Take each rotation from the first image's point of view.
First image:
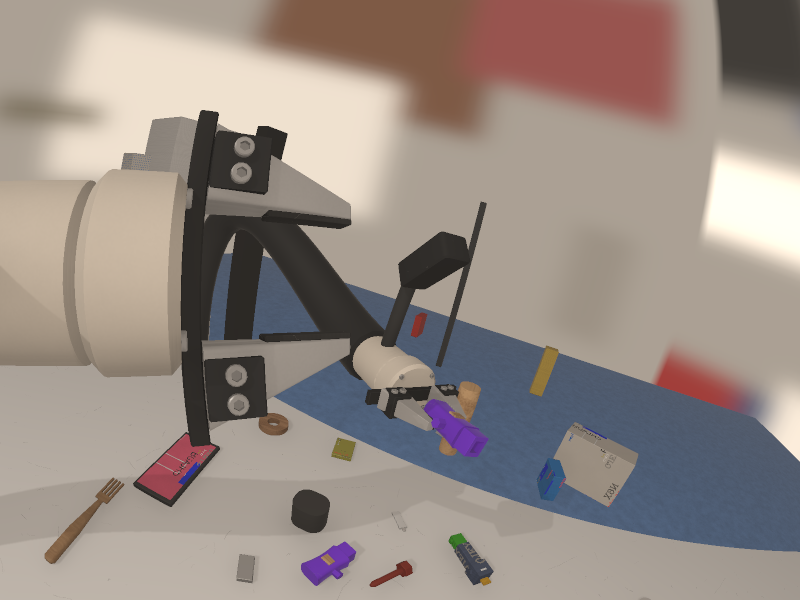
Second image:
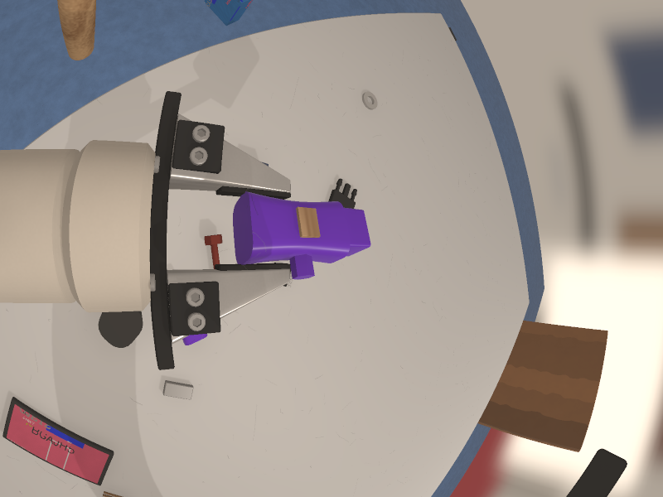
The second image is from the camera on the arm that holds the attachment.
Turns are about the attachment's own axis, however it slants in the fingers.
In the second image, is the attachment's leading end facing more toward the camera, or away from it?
away
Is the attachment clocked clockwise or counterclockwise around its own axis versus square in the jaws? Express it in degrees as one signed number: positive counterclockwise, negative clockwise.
-16.4
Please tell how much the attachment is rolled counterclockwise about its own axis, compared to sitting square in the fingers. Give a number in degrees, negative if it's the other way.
-16.4
